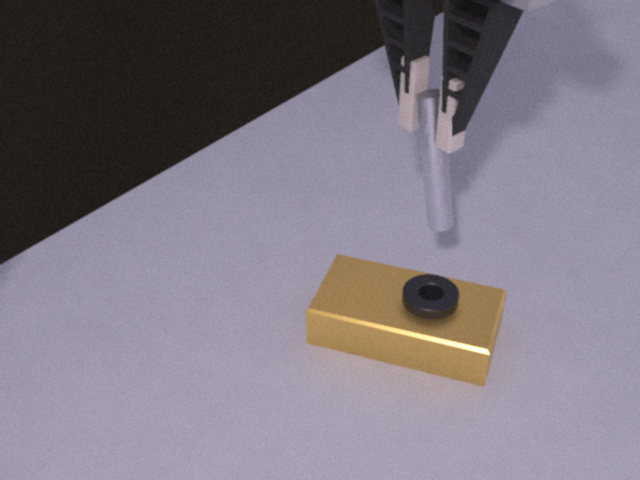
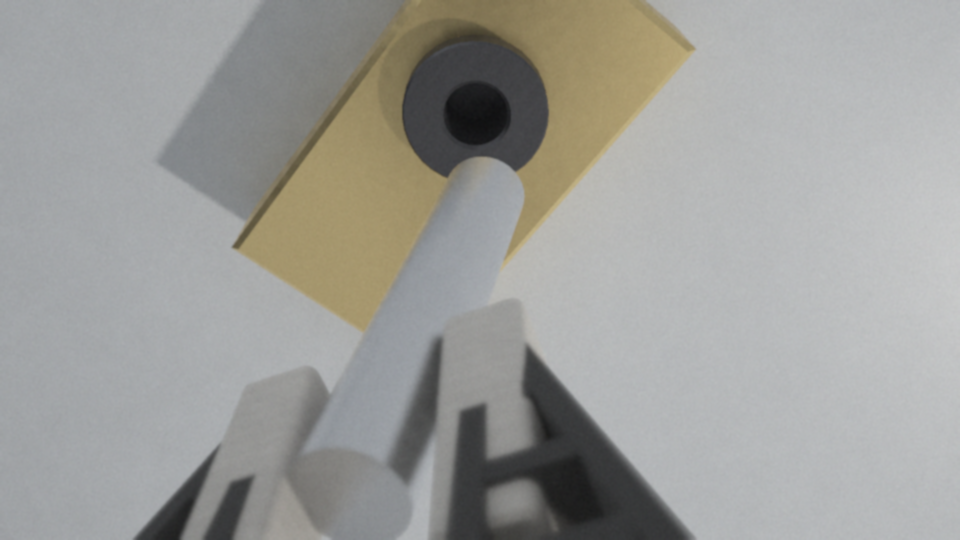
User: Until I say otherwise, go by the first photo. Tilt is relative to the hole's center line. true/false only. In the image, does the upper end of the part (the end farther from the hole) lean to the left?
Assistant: true
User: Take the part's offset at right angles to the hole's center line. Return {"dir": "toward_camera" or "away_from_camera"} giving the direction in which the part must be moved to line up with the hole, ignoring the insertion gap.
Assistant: {"dir": "away_from_camera"}
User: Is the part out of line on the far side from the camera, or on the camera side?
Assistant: On the camera side, 1.1 mm.
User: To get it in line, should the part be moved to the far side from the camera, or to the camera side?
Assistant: To the far side from the camera, 1.1 mm.
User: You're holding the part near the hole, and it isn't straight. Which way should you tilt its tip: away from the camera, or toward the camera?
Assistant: away
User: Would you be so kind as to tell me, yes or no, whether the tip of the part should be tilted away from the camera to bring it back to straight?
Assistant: Yes
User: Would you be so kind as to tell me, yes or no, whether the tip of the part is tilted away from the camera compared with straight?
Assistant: No
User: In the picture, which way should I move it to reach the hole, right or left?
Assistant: left
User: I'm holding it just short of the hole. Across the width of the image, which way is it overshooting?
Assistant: To the right.
